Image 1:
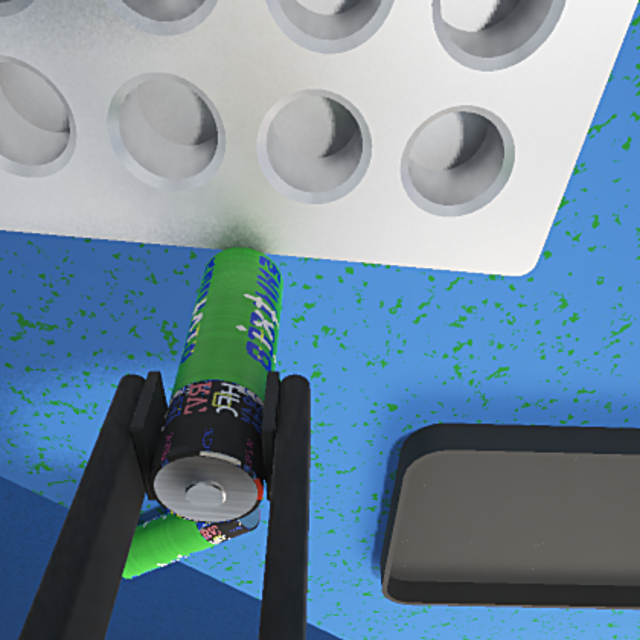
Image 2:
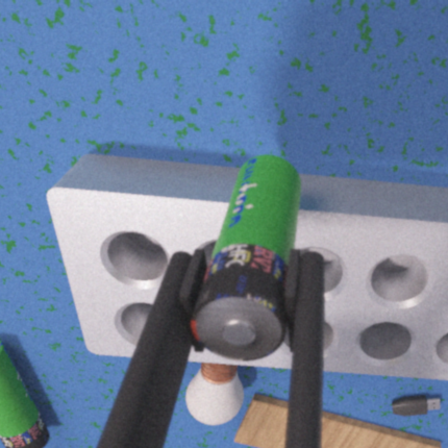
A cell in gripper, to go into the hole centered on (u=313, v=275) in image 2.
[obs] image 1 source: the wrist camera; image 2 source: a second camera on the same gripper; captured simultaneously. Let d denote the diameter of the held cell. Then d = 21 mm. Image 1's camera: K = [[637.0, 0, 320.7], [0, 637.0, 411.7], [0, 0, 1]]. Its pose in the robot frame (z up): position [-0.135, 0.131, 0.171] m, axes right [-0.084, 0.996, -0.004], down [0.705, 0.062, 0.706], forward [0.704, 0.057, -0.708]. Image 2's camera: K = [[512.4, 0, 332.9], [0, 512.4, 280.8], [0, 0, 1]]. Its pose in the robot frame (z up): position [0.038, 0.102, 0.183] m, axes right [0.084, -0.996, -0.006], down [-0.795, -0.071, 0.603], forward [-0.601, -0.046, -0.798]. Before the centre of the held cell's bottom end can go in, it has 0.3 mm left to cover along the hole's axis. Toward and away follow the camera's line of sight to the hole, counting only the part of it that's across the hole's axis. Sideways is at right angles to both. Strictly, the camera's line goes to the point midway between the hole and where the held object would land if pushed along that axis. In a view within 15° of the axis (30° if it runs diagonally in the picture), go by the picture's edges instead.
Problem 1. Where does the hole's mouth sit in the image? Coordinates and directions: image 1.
(167, 135)
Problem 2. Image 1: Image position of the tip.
(243, 282)
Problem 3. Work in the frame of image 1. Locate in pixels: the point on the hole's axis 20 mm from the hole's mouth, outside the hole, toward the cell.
(149, 175)
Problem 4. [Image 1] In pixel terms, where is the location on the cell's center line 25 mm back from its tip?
(233, 340)
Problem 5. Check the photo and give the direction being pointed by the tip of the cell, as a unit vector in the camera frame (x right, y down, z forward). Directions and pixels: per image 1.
[0.01, -0.69, 0.72]
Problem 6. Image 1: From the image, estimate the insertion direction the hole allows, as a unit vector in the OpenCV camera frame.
[0.00, -0.71, 0.71]
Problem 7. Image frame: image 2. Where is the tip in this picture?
(269, 183)
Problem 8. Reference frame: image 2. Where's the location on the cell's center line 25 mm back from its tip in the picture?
(261, 223)
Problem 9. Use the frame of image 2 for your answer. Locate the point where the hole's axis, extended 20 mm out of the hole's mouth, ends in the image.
(311, 310)
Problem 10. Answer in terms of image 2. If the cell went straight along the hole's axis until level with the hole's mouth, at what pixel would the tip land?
(269, 183)
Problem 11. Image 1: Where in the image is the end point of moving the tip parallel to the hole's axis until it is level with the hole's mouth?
(243, 281)
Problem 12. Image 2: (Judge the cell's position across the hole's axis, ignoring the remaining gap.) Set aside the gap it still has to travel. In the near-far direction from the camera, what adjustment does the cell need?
Move it farther from the camera.
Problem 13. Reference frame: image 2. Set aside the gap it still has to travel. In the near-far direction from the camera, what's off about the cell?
It's too near the camera.
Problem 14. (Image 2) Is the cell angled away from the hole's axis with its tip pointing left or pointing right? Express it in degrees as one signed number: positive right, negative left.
-1
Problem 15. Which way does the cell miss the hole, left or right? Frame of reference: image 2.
left
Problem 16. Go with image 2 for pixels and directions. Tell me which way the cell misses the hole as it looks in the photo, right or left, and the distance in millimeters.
Left, 19.4 millimeters
